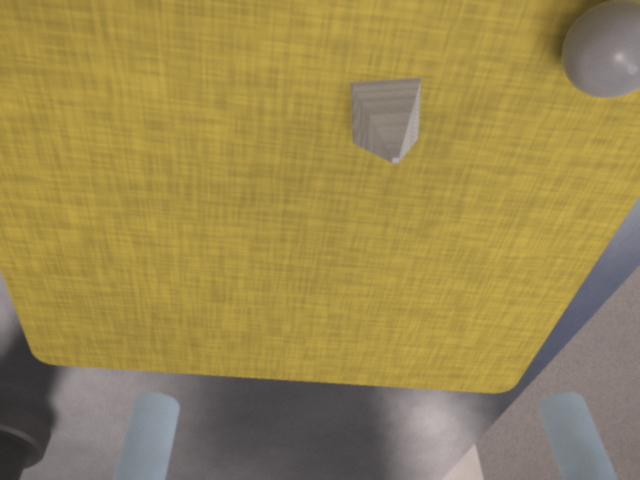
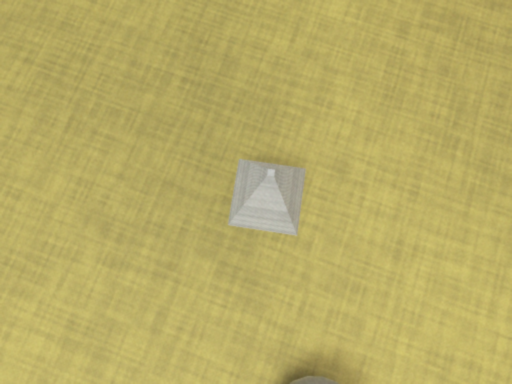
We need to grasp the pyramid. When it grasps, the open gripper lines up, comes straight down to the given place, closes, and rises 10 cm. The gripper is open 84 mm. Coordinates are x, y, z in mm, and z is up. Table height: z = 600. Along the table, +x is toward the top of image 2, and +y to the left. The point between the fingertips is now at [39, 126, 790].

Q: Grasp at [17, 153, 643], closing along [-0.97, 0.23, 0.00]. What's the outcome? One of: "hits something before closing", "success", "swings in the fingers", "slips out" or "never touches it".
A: slips out
